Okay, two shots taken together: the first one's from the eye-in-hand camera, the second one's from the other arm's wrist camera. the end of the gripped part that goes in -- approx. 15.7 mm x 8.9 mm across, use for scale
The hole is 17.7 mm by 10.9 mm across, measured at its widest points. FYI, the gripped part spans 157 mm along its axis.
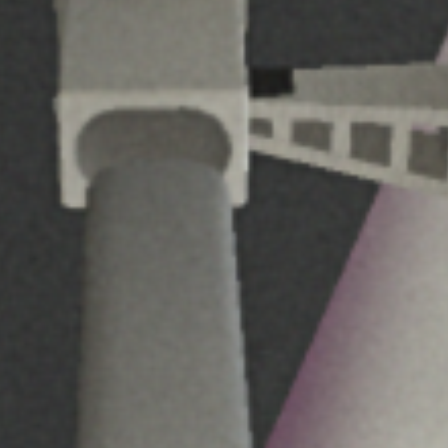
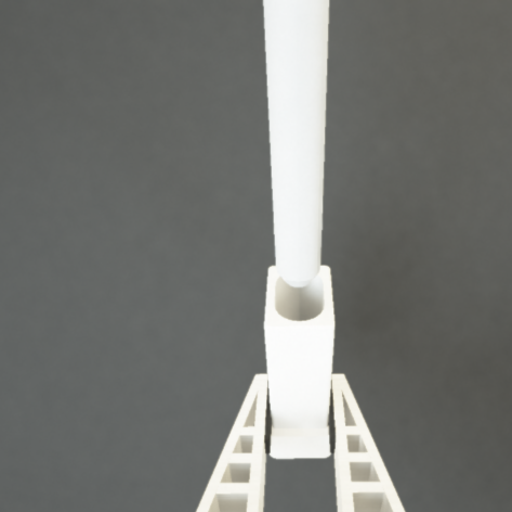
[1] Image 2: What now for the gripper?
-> It's lined up and straight, so slide it straight in.
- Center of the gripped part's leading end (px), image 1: (157, 180)
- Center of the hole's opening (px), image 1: (153, 152)
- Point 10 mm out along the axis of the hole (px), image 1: (153, 197)
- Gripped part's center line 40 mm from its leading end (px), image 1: (161, 396)
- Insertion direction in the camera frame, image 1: [-0.02, -0.65, 0.76]
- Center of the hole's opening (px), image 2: (299, 294)
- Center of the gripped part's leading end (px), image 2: (298, 272)
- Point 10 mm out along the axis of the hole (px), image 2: (299, 257)
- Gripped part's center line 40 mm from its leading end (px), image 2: (296, 67)
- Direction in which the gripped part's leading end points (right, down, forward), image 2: [0.00, 0.73, 0.68]
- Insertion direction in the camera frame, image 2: [0.00, 0.73, 0.68]
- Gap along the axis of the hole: 6.2 mm
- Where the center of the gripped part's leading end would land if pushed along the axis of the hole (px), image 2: (298, 295)
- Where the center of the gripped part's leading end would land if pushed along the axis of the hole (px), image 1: (156, 153)
